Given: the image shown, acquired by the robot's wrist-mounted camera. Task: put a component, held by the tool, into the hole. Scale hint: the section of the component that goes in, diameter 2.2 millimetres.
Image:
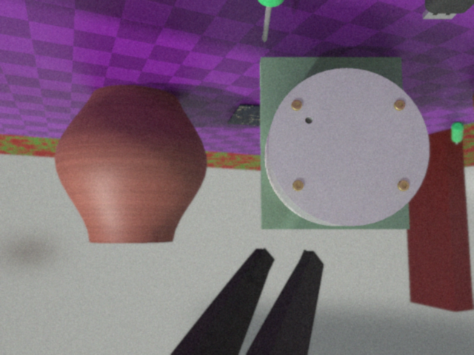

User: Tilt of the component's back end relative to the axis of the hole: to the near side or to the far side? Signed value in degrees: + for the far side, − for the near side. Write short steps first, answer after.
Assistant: Tip at [264, 42]
30 mm back along its center line: [269, 4]
If it were straight, that would be at [269, 4]
The difference has a component of 0.0 px to the far side
At about 2.5 px/mm, that's 0.0 / 2.5 = 0.0 mm
Its back end leans asin(0.0 / 30) = 0° that way
=> 0

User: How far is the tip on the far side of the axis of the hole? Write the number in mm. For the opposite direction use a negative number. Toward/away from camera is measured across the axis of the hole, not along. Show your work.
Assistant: Tip at [264, 42], hole at [308, 120]
Gap along the axis ≈ 37.7 mm
Pushed straight in, it lands at [259, 74]
Its miss has a component of 28.0 px to the far side
Scale that way ≈ 1.77 px/mm
Offset = 28.0 / 1.77 = 15.8 mm
=> 15.8

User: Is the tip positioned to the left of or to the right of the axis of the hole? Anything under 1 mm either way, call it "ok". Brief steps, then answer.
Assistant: Tip at [264, 42], hole at [308, 120]
Gap along the axis ≈ 37.7 mm
Pushed straight in, it lands at [259, 74]
Its miss has a component of 61.2 px left
Scale that way ≈ 1.83 px/mm
Offset = 61.2 / 1.83 = 33.4 mm
=> Left

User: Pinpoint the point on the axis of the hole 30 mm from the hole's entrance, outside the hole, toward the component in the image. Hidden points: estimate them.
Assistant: [320, 102]

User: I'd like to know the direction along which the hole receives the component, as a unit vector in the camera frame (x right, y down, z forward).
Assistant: [0.00, 0.11, 0.99]

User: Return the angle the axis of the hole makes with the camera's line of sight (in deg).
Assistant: 18 deg

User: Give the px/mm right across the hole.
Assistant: 1.9

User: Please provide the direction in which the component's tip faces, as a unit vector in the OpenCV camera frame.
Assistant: [0.00, 0.11, 0.99]

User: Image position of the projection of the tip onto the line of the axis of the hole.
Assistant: [323, 97]
